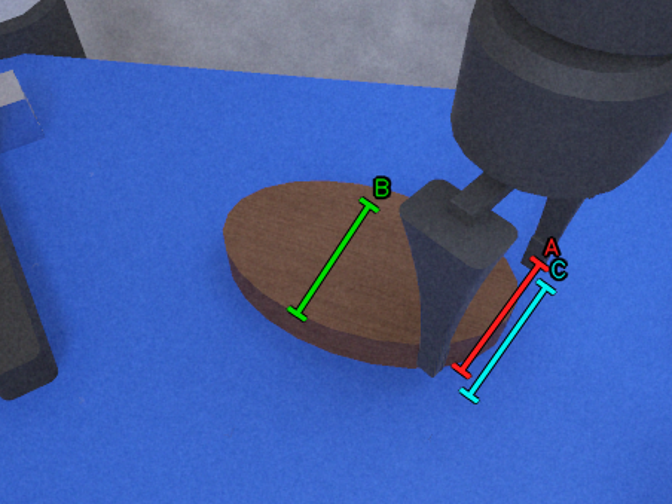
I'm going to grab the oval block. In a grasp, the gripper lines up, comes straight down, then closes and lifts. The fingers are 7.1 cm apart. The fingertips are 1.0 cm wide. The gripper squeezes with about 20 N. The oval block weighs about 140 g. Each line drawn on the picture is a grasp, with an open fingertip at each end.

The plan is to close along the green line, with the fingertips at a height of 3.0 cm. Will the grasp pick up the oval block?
No
